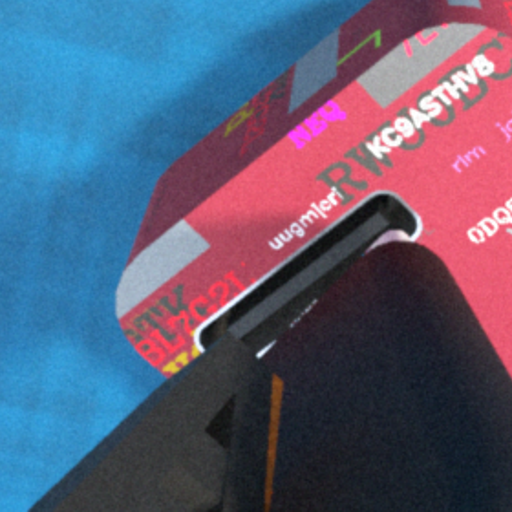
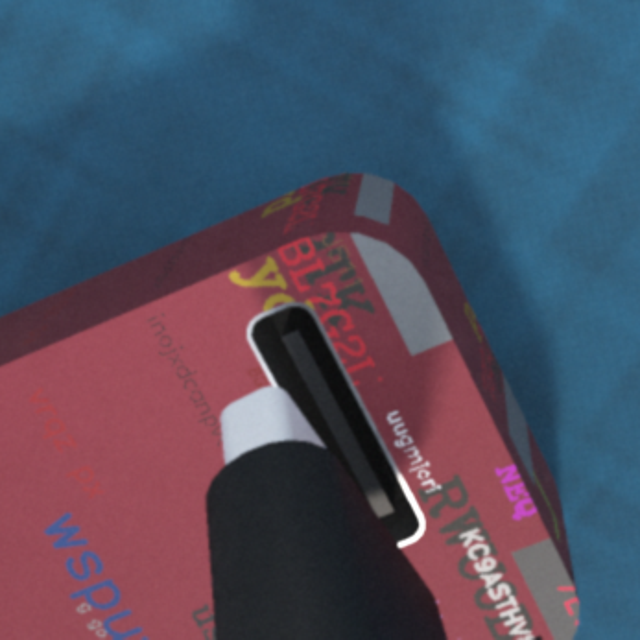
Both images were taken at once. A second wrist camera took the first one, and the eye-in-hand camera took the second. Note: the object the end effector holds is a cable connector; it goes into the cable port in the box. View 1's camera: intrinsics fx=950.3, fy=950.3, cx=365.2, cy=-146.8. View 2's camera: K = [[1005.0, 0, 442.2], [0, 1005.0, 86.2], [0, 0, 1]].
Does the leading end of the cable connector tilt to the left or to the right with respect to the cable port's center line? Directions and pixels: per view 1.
Left
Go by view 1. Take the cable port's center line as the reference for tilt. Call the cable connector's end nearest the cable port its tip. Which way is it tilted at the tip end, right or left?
left
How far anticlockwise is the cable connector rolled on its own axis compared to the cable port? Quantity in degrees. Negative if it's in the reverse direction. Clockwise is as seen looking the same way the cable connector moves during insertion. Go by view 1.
0.0
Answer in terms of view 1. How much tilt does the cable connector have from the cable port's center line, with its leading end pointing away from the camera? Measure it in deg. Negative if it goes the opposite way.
18.8
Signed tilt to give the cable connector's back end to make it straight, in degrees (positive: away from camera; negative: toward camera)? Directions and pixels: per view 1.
+18.8°
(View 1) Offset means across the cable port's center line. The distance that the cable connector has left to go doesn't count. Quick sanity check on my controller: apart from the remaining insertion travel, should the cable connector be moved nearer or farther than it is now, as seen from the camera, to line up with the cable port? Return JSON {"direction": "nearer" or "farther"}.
{"direction": "nearer"}
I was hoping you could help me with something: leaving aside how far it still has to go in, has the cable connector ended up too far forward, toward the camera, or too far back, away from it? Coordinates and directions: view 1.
back
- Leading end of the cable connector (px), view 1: (314, 344)
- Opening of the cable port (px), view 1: (306, 282)
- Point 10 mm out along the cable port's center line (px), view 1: (299, 359)
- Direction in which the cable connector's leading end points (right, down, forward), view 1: [-0.12, 0.07, 0.99]
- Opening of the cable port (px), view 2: (338, 431)
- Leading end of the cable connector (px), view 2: (316, 489)
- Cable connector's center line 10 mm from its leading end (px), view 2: (336, 592)
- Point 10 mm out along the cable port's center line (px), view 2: (325, 502)
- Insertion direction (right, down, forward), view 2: [0.00, -0.24, 0.97]
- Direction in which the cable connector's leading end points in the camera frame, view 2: [-0.26, -0.43, 0.86]
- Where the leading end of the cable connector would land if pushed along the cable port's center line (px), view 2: (325, 439)
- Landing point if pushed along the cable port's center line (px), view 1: (317, 290)
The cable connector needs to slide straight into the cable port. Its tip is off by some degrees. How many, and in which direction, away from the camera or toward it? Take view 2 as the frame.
9.3 degrees, toward the camera.
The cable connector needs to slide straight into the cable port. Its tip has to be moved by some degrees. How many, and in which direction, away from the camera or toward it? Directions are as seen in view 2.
9.3 degrees, away from the camera.
